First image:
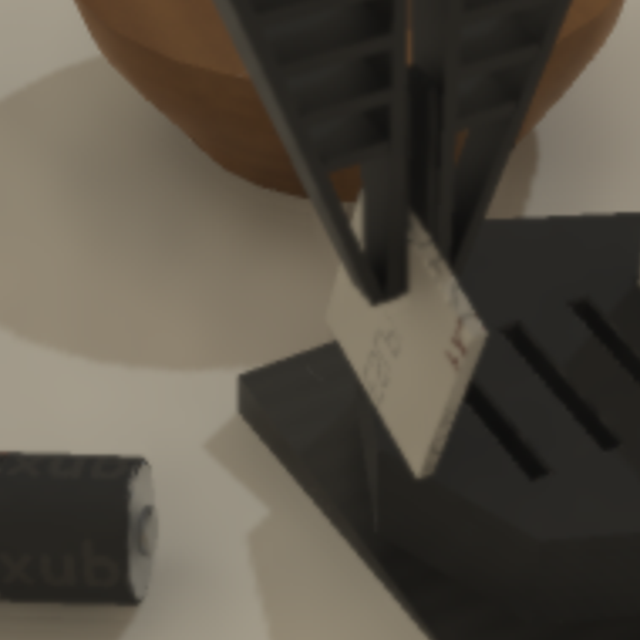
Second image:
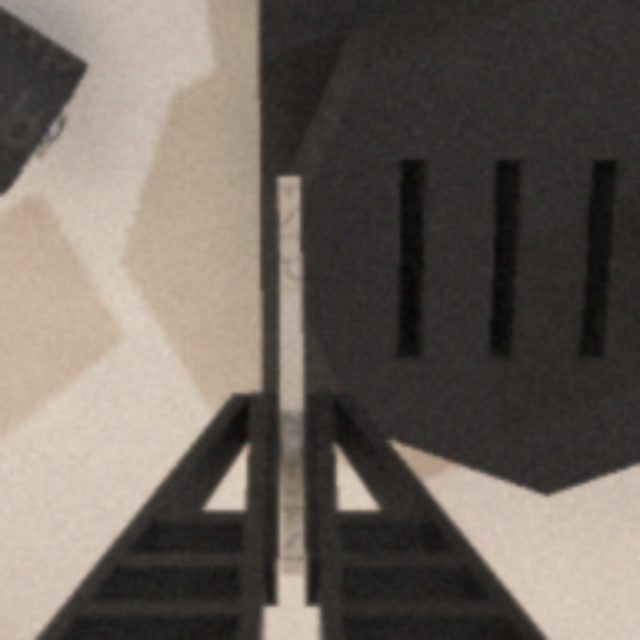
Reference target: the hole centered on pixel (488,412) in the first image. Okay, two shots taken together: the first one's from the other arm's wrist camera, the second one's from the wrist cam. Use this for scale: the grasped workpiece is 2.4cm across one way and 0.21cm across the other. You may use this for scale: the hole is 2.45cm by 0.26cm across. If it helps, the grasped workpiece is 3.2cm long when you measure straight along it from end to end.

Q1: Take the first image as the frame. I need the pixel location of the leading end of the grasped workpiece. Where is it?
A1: (377, 395)

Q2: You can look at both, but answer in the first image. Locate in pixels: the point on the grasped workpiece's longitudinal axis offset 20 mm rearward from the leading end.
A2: (407, 307)

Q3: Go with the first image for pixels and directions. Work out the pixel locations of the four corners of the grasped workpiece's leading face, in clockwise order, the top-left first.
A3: (324, 319), (339, 313), (432, 473), (417, 479)

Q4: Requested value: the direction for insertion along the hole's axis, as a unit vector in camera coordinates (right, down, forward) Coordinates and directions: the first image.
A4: [-0.12, 0.68, 0.72]

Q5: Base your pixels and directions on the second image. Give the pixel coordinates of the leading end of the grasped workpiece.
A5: (289, 258)

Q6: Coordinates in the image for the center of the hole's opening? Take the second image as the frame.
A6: (411, 263)

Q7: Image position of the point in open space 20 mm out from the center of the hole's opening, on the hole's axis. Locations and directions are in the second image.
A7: (423, 353)

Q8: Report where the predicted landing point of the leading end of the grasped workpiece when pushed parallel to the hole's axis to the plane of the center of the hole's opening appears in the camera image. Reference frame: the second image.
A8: (289, 233)

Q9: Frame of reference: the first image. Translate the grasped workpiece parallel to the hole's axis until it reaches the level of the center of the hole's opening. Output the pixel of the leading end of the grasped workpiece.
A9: (377, 430)

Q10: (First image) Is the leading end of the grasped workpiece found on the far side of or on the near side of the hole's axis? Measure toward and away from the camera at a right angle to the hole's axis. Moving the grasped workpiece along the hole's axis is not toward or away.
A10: Near side

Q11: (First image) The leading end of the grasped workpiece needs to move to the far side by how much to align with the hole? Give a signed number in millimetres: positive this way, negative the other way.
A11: 4

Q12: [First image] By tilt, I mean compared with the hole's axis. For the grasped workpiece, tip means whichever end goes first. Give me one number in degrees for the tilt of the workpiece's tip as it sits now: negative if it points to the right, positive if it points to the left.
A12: +9°

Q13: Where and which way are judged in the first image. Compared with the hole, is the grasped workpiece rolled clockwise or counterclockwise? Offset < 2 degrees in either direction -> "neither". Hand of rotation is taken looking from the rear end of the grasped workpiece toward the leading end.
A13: neither

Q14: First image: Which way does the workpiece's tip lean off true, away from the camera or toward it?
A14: Away

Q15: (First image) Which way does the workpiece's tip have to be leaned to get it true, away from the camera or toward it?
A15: Toward
